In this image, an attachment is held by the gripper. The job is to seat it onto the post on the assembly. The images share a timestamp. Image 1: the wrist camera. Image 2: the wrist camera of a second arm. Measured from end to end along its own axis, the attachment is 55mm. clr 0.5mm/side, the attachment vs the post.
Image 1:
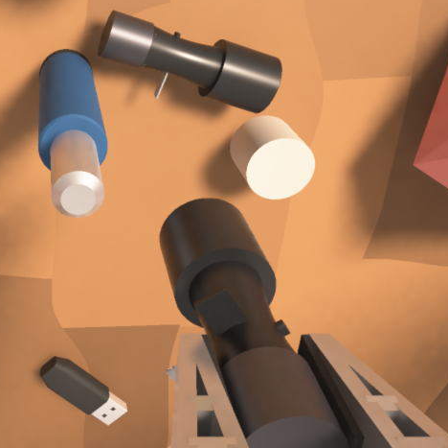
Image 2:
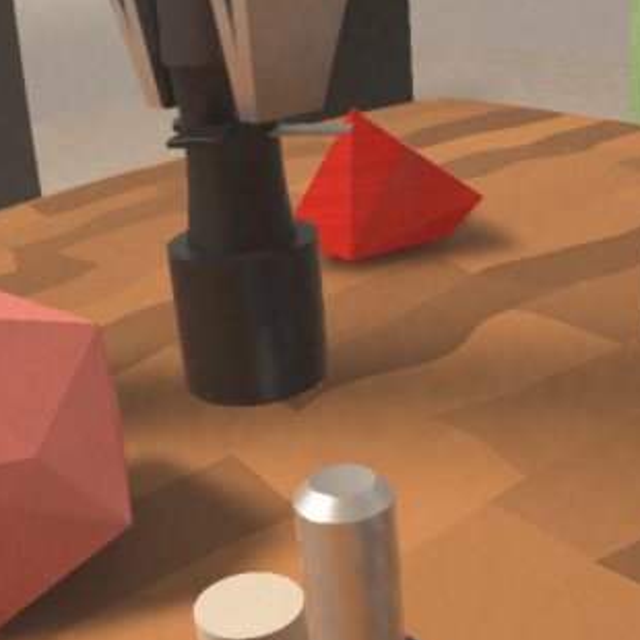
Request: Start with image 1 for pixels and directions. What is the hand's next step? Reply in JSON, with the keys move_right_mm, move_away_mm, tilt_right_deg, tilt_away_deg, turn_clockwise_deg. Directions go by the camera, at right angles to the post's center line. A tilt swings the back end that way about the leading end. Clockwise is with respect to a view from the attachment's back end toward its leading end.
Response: {"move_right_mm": -23.6, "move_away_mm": -15.2, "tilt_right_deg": 1, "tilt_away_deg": 0, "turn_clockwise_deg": 0}
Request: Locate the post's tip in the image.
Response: (78, 199)
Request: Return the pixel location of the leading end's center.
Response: (203, 235)
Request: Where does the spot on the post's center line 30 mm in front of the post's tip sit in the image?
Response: (86, 286)
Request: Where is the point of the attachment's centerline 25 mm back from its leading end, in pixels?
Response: (233, 311)
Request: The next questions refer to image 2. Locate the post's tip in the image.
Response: (342, 480)
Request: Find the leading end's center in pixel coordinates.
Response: (257, 375)
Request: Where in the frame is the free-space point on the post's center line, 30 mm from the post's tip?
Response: (319, 217)
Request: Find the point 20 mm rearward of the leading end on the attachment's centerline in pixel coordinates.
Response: (241, 230)
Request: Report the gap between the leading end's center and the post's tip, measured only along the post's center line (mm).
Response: 2.2
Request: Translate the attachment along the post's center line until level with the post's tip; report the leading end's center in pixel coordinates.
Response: (259, 390)
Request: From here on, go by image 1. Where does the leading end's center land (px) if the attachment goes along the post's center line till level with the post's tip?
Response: (200, 230)
